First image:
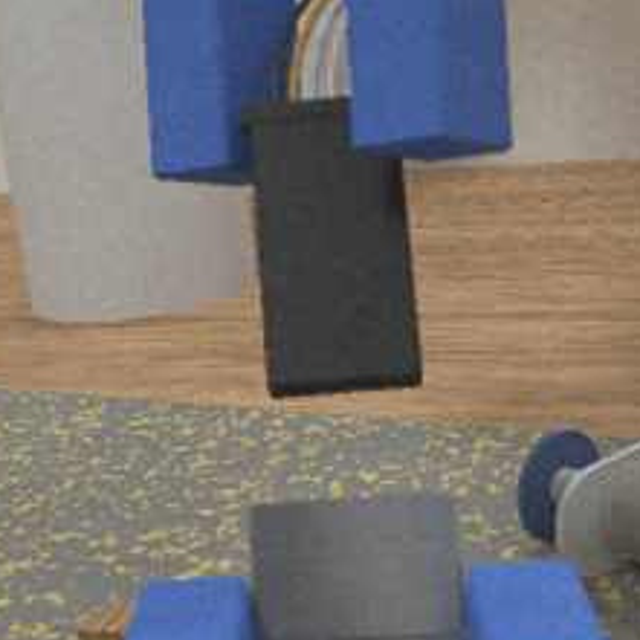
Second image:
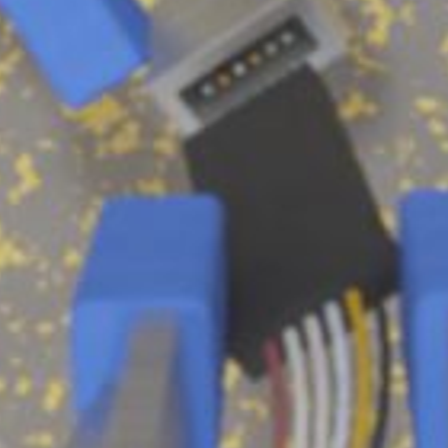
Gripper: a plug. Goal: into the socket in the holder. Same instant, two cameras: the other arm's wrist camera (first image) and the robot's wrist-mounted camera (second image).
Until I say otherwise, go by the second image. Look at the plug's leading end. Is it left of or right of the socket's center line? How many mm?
0 mm
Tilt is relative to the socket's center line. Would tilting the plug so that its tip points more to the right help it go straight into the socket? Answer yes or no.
yes
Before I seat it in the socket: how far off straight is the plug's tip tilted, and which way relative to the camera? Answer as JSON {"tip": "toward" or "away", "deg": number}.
{"tip": "toward", "deg": 9}
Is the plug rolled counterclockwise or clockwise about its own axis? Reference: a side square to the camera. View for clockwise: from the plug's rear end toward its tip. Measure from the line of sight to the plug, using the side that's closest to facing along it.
counterclockwise
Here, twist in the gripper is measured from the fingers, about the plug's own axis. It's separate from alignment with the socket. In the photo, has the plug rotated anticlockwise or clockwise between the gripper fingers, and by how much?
It has rotated 30° anticlockwise between the fingers.
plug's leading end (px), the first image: (345, 387)
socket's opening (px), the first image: (352, 497)
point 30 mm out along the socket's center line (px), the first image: (335, 189)
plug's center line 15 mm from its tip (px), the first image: (334, 243)
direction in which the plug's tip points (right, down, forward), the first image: [0.07, 0.96, -0.28]
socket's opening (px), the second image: (248, 70)
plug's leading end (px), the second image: (254, 114)
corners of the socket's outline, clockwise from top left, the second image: (174, 92), (296, 12), (322, 47), (201, 126)
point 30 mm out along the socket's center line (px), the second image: (264, 210)
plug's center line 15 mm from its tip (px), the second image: (285, 206)
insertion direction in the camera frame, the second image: [-0.06, -0.36, 0.93]
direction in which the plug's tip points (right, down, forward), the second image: [-0.20, -0.49, 0.85]
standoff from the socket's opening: 11 mm
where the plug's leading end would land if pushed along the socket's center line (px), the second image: (249, 70)
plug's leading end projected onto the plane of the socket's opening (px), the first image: (351, 497)
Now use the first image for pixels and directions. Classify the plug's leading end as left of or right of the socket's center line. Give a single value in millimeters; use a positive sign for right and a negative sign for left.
0
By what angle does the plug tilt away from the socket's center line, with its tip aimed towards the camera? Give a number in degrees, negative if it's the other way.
11
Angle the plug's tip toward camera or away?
away
